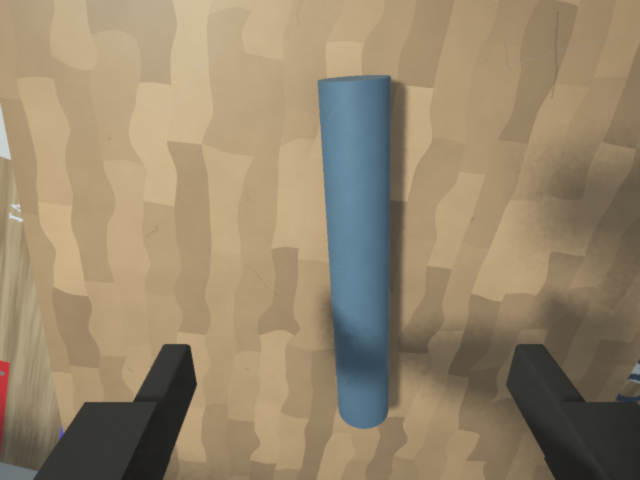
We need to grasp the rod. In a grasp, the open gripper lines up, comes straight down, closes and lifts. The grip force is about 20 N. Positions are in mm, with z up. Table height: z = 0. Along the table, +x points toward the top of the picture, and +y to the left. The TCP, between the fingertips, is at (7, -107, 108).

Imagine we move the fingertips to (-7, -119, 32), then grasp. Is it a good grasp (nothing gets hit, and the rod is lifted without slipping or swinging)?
No.

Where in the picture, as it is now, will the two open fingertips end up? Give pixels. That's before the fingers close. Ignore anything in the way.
(263, 281) and (466, 281)
